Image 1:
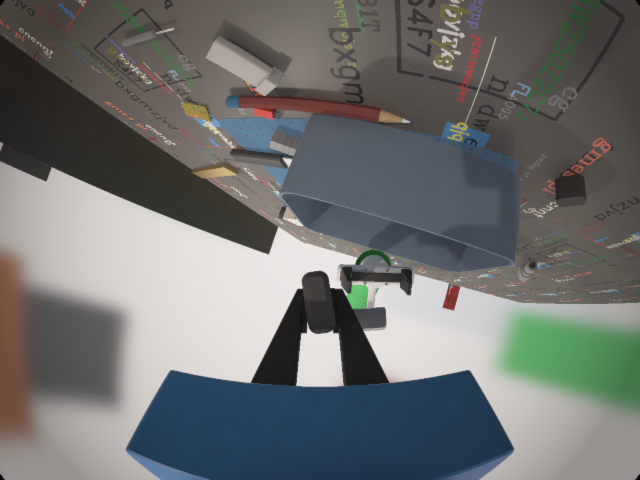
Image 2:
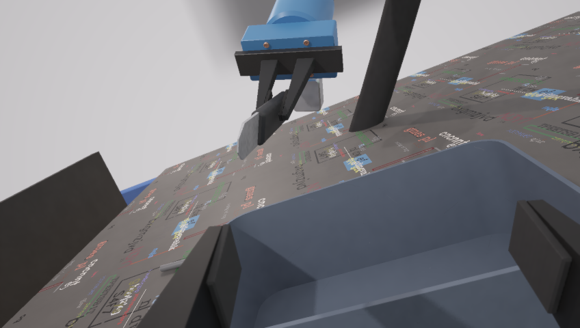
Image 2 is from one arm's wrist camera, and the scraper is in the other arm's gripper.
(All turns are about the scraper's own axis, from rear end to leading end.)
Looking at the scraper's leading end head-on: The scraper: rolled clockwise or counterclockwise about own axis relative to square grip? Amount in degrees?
clockwise, 8°

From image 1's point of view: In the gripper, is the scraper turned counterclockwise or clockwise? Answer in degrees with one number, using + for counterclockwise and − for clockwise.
+8

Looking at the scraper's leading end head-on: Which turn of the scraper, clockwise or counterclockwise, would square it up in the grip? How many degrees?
counterclockwise, 8°

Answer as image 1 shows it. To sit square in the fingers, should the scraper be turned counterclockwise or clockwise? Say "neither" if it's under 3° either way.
clockwise
